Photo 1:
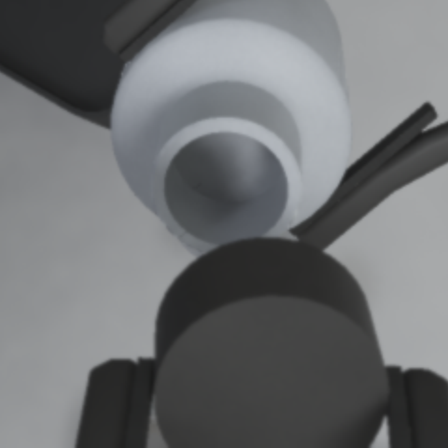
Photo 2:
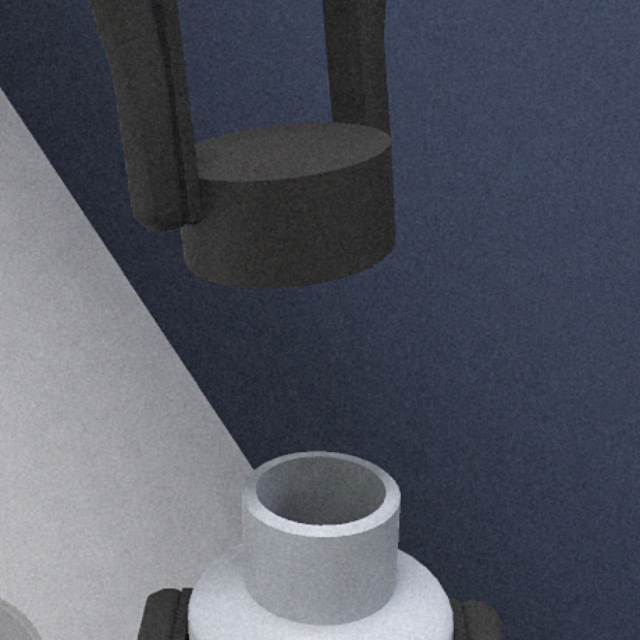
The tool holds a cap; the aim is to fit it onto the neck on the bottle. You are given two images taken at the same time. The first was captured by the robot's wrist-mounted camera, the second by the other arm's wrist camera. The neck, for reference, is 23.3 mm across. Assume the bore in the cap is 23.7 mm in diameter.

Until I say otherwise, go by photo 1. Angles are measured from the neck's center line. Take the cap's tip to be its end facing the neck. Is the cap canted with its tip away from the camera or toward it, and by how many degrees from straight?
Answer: Tip toward the camera, 2°
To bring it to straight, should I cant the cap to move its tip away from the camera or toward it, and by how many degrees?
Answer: Tip away from the camera, 2°
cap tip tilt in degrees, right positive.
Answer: -5
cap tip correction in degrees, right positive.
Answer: 5
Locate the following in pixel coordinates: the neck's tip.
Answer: [226, 189]
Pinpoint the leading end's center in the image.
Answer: [263, 331]
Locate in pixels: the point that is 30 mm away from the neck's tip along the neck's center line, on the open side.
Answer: [216, 293]
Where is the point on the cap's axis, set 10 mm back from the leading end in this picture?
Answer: [269, 382]
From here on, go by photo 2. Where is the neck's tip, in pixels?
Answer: [320, 488]
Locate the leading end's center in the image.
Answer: [289, 248]
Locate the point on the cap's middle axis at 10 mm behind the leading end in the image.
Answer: [282, 173]
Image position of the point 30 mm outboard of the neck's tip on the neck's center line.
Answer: [322, 298]
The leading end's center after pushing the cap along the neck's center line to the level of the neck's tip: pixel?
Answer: [289, 504]
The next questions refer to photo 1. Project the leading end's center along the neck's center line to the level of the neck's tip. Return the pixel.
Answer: [266, 191]
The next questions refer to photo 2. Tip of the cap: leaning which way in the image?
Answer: Right
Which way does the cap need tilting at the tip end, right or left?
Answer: Left
